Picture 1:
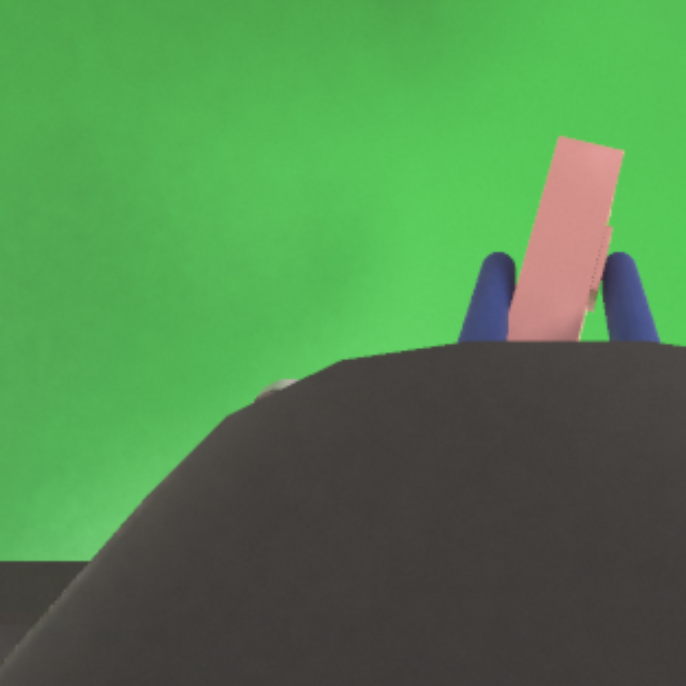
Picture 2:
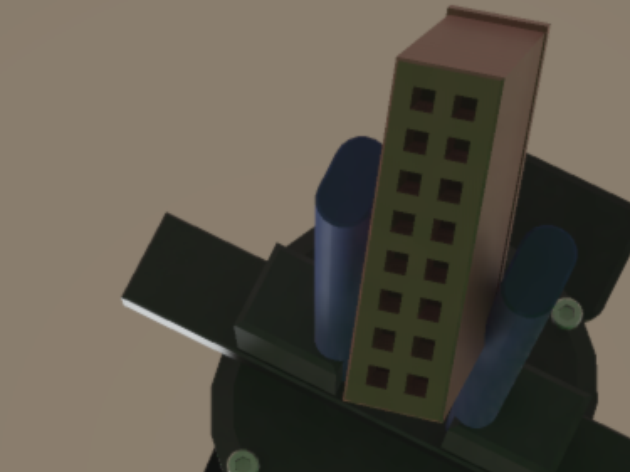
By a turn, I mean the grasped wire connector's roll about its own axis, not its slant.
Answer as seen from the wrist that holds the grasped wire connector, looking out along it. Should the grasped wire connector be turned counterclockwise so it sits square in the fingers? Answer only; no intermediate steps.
yes
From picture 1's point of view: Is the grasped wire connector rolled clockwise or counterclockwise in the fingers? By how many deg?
14° clockwise
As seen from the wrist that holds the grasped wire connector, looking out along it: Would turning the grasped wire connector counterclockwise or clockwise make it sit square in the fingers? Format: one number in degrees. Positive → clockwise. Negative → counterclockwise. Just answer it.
-14
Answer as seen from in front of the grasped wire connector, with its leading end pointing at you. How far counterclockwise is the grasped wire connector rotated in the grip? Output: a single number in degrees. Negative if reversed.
14
